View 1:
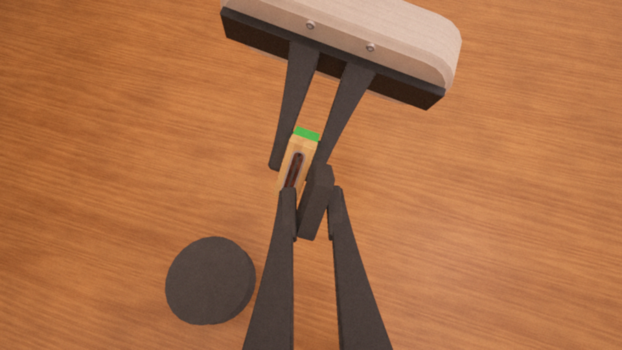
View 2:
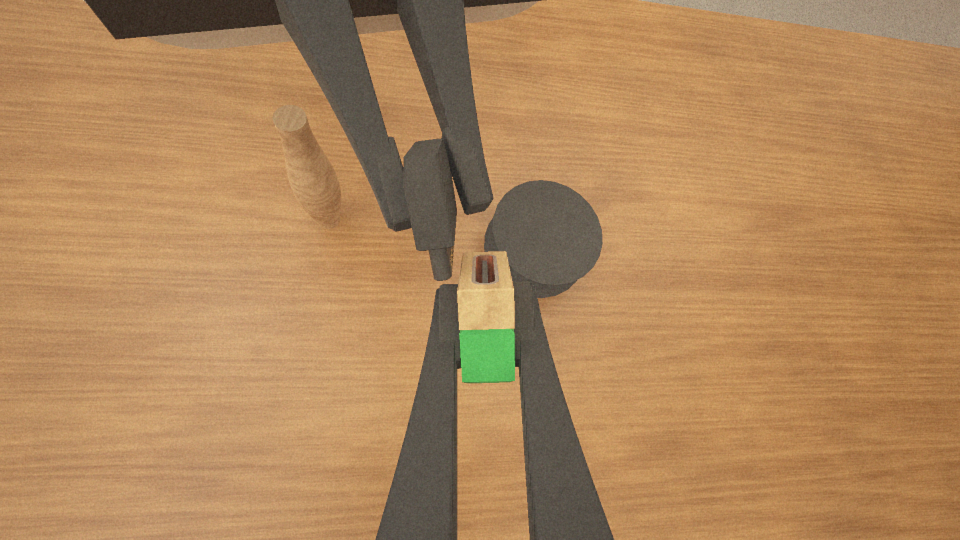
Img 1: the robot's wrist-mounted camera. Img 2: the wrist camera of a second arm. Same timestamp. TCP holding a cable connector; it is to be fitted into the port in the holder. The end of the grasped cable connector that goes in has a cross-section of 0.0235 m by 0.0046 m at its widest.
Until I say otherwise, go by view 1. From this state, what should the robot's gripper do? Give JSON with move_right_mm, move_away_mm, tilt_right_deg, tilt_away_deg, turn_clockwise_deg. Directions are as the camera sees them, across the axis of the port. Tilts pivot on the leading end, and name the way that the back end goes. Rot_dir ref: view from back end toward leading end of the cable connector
{"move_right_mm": -10.8, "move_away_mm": -1.1, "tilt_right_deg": -5, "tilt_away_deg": 6, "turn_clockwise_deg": 1}

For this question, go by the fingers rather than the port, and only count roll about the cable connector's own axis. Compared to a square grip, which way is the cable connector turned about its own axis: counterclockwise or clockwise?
Clockwise

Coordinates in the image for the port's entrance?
(292, 173)

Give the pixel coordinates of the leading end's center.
(312, 183)

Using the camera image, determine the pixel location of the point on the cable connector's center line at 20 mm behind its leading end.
(313, 201)

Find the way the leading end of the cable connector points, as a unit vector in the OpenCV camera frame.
[-0.02, -0.36, 0.93]

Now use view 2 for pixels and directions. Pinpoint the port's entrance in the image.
(484, 268)

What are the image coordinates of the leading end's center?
(444, 262)

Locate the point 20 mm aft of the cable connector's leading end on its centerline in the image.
(432, 190)

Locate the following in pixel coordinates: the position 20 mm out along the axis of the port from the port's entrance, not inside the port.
(482, 194)

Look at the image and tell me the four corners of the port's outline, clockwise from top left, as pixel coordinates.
(476, 255), (492, 255), (495, 282), (475, 283)

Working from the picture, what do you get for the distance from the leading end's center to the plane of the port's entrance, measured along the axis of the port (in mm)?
1.9

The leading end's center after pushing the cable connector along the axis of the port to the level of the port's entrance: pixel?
(445, 268)

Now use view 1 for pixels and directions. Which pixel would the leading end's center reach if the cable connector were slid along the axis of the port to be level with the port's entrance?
(312, 181)

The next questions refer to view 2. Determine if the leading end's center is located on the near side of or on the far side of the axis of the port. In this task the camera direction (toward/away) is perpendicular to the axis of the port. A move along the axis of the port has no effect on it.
Far side

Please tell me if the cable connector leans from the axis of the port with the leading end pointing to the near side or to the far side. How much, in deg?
6 degrees to the far side

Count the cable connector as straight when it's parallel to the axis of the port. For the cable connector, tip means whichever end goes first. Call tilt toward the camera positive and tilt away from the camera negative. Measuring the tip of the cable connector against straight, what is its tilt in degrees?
-6°
